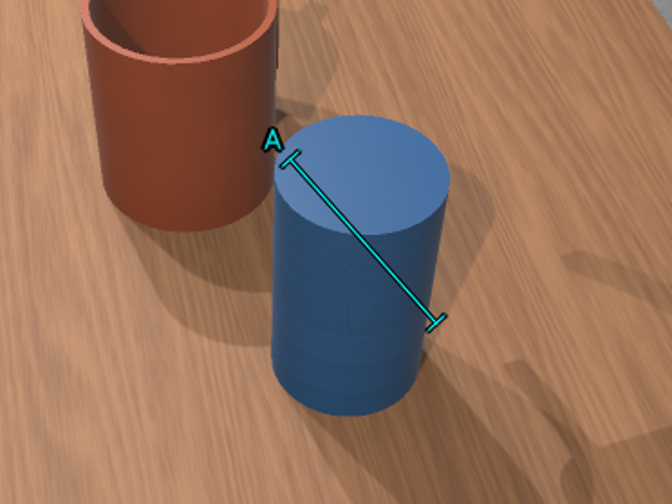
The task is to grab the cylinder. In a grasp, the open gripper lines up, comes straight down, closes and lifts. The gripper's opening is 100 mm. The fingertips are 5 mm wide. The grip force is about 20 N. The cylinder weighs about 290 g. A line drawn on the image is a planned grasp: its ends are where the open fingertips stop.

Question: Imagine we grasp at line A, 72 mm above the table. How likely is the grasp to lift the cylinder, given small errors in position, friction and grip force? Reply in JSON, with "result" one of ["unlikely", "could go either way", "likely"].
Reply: {"result": "likely"}
